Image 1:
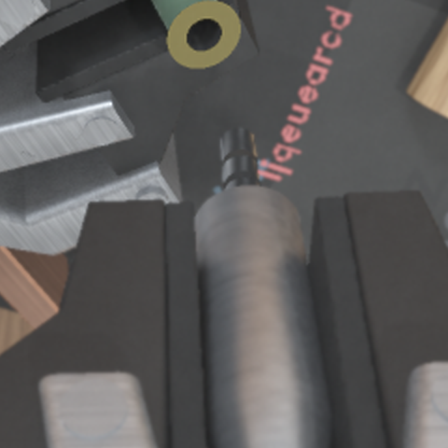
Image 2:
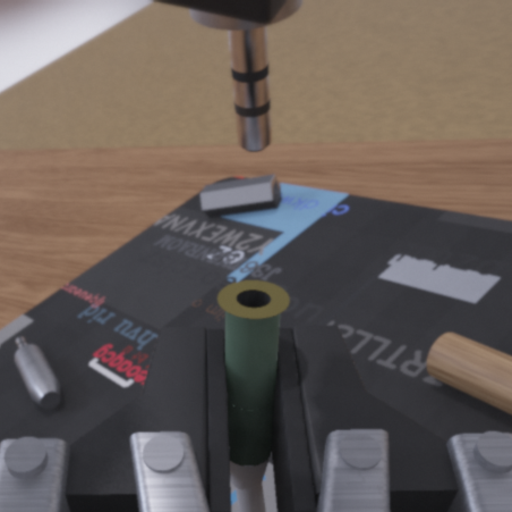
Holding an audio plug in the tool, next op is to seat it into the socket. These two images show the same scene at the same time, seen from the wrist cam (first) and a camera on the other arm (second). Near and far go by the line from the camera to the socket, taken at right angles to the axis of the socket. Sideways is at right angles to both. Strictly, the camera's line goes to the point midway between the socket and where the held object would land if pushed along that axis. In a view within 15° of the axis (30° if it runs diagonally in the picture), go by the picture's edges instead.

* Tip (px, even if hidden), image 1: [237, 138]
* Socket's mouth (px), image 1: [204, 35]
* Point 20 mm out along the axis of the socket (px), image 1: [260, 131]
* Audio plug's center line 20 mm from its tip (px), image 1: [251, 271]
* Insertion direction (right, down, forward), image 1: [-0.25, -0.62, 0.75]
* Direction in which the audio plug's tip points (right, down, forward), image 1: [0.00, -0.64, 0.77]
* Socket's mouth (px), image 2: [253, 298]
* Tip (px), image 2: [255, 145]
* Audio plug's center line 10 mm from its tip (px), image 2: [248, 49]
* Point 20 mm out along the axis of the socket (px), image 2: [259, 137]
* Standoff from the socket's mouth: 20.0 mm
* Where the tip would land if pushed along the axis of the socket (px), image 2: [249, 309]
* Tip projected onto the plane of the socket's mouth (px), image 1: [183, 41]

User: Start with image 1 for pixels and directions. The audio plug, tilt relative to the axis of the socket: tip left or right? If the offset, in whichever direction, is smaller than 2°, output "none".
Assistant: Right

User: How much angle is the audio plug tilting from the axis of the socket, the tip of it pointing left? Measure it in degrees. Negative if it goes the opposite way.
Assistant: -13

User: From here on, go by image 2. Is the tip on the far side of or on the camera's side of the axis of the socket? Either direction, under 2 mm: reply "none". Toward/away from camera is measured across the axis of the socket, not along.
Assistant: Camera's side

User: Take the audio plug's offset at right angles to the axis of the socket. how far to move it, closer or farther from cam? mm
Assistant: farther, 2.5 mm
